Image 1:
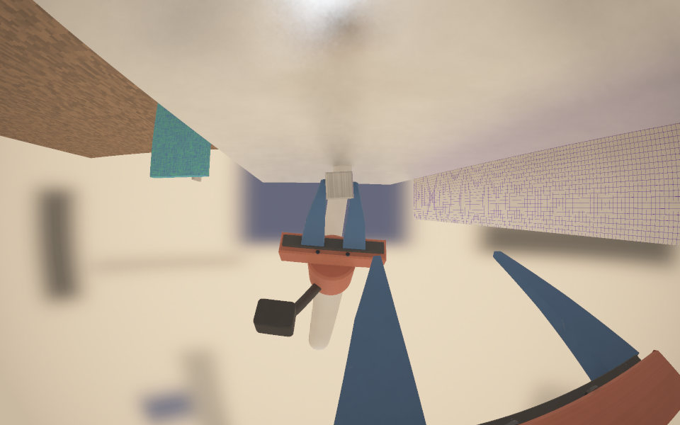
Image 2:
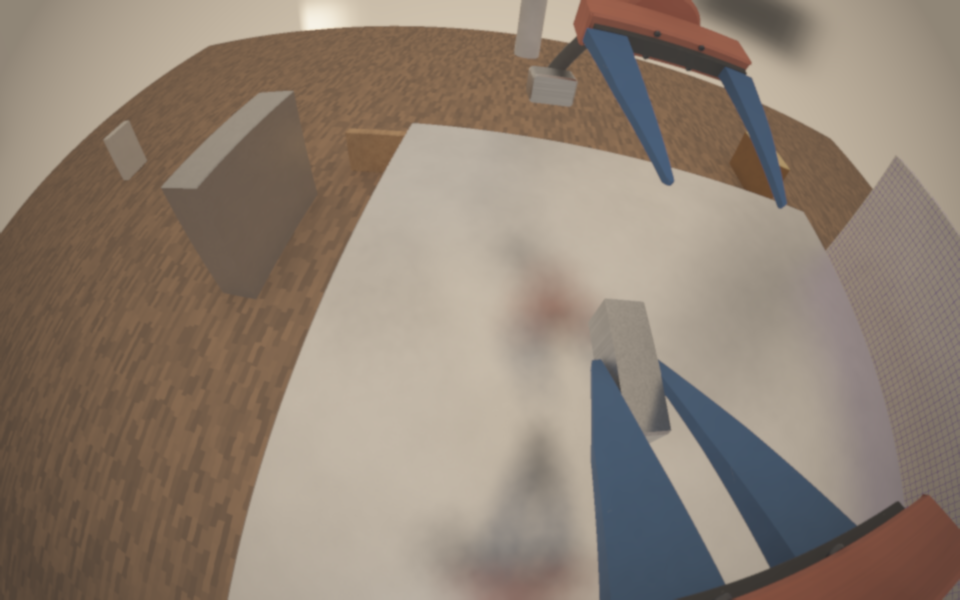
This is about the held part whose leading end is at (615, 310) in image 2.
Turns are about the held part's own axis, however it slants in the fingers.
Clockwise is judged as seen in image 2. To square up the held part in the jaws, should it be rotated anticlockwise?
Yes
